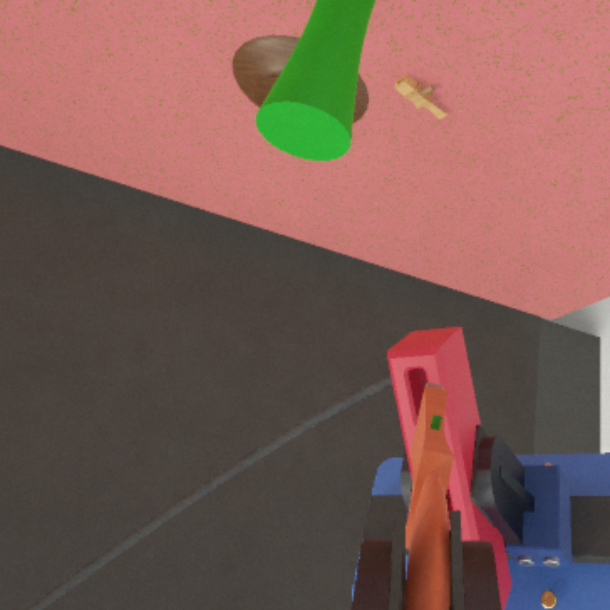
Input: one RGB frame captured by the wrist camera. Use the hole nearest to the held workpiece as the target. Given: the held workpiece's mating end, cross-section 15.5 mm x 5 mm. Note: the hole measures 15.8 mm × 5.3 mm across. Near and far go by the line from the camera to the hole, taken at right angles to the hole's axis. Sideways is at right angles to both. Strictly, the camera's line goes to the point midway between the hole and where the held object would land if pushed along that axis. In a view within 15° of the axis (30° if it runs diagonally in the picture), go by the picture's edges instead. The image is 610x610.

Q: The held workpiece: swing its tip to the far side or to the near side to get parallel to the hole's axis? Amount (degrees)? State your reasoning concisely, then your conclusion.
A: Tip at [428, 411]
50 mm back along its center line: [427, 508]
If it were straight, that would be at [334, 528]
The difference has a component of 68.2 px to the near side
At about 4.63 px/mm, that's 68.2 / 4.63 = 14.7 mm
Its rear end leans asin(14.7 / 50) = 17° that way, so its tip points to the far side
=> Near side, 17 degrees
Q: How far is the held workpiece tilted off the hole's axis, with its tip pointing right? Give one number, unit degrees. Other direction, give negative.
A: -11
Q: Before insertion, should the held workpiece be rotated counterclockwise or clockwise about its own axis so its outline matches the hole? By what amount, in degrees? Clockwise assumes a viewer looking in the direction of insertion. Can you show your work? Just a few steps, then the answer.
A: Across its tip, its midline runs from [420, 409] to [437, 413]
Matched to the hole, that would run from [420, 413] to [437, 409]
So it's rolled about 23° clockwise
=> Counterclockwise, 23 degrees
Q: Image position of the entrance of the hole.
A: [420, 398]
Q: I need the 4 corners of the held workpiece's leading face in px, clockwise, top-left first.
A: [426, 382], [443, 386], [431, 441], [414, 437]
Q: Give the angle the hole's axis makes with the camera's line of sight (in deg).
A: 31 degrees
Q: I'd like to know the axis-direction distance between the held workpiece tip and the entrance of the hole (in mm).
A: 5.8 mm
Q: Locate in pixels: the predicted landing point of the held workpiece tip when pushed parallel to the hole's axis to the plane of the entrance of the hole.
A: [436, 402]
